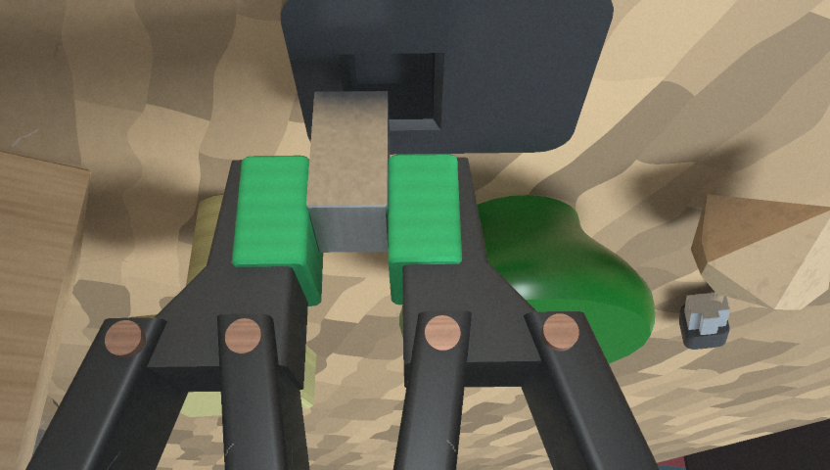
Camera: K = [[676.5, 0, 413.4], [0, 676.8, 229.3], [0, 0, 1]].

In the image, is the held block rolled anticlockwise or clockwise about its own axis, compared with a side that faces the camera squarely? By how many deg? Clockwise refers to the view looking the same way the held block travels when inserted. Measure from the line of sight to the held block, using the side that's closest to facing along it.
5° anticlockwise

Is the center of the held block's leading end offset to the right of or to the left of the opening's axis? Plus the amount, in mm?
6.3 mm left

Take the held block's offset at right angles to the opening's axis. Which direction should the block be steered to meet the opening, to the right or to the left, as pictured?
It should be steered to the right.

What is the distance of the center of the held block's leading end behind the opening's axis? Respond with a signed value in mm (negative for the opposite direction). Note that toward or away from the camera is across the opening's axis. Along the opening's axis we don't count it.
-1.7

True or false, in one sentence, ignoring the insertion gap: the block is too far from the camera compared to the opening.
False, it is not too far from the camera.

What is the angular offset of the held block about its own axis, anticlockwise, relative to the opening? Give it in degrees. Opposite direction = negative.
0

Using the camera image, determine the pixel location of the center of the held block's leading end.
[354, 119]

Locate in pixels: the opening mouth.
[393, 95]

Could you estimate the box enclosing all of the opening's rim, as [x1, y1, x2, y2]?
[347, 59, 435, 126]

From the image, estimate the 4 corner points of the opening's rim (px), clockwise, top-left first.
[347, 60], [435, 59], [433, 125], [356, 126]

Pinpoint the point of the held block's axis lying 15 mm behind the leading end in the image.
[351, 198]

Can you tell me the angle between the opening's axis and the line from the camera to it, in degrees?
50

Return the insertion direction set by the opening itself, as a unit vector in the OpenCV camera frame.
[-0.01, -0.88, 0.48]

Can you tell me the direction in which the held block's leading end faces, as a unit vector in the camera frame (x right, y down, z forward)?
[-0.01, -0.88, 0.48]

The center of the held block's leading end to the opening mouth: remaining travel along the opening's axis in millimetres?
6.7 mm

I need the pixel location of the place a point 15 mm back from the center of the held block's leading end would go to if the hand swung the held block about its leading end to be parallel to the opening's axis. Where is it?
[351, 198]

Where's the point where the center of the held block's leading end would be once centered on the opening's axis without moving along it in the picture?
[393, 126]

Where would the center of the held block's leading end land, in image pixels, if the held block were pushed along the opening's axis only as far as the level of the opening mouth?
[355, 87]

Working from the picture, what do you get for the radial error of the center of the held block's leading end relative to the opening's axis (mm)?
6.5
